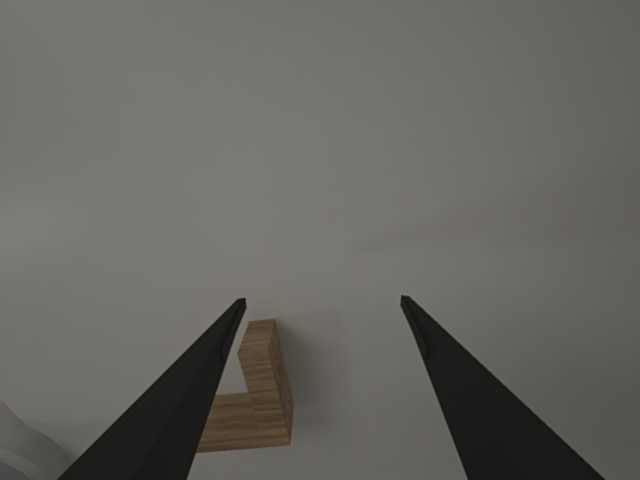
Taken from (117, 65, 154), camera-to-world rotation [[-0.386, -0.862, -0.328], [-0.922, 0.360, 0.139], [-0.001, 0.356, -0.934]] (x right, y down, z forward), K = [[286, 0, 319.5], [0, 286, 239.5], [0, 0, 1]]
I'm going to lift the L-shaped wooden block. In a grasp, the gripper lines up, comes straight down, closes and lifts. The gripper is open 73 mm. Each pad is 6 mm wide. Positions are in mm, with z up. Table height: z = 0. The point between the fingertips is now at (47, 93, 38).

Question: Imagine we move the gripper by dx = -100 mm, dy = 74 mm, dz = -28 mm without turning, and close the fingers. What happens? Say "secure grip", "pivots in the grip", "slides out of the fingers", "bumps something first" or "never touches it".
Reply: bumps something first
